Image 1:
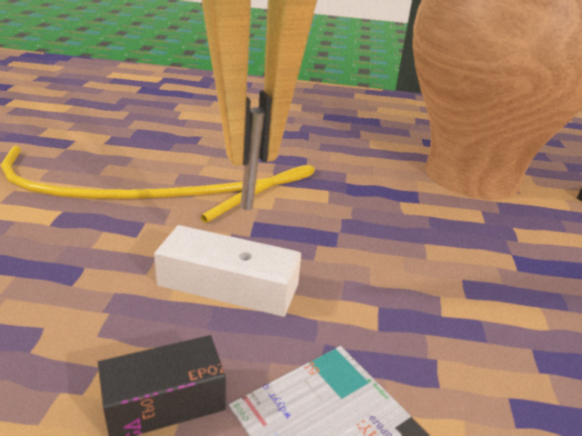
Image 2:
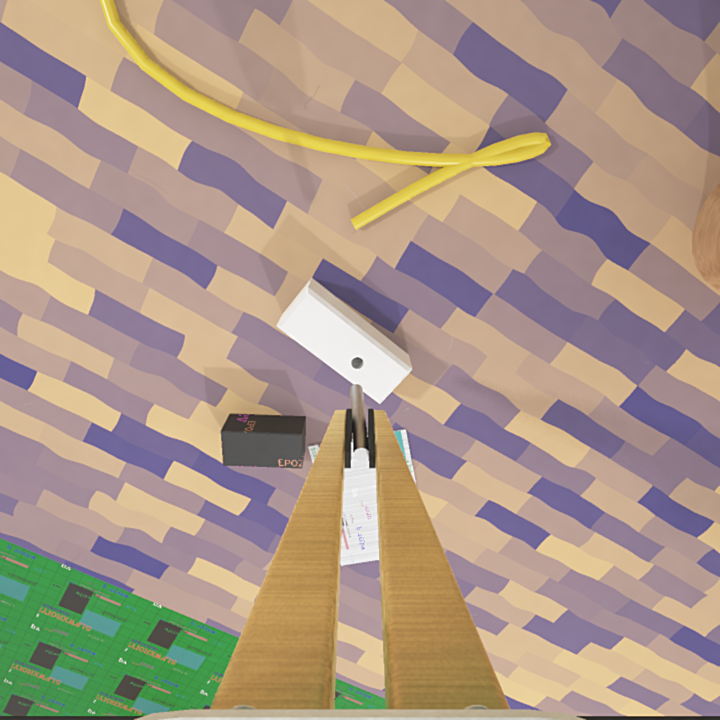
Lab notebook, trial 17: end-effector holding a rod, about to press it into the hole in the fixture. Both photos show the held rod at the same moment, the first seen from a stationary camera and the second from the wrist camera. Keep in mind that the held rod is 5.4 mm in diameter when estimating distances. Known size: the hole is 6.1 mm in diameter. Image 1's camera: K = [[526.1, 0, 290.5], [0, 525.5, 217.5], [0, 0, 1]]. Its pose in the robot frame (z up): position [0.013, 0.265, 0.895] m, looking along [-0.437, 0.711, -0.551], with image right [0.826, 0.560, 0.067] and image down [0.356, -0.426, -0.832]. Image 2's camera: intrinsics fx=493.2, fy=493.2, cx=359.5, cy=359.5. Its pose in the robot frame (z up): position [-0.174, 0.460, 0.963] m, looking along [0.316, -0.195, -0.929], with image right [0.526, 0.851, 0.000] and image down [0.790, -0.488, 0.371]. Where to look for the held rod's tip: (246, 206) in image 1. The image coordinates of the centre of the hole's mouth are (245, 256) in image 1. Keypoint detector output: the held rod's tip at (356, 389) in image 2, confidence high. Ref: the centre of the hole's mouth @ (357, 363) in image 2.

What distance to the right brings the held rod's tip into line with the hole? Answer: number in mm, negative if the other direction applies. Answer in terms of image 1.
-0.1

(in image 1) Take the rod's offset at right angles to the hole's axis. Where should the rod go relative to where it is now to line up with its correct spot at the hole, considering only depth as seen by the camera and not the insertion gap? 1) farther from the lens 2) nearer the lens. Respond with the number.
1

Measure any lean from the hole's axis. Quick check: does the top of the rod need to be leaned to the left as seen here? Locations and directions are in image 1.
Yes.

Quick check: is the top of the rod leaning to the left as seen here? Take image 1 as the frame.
No.

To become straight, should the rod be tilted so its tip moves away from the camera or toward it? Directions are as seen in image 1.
It should be tilted so its tip moves toward the camera.
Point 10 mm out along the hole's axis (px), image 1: (245, 238)
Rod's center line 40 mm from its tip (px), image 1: (256, 120)
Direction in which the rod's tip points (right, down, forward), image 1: [-0.14, 0.79, 0.59]
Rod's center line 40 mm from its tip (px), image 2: (360, 447)
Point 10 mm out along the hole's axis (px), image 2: (357, 371)
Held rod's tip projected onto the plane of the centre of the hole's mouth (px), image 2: (356, 364)
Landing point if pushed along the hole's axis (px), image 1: (245, 257)

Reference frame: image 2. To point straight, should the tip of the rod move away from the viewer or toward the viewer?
away

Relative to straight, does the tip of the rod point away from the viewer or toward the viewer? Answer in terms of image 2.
toward

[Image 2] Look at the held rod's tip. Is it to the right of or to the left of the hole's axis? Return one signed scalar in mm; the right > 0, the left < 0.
-0.3
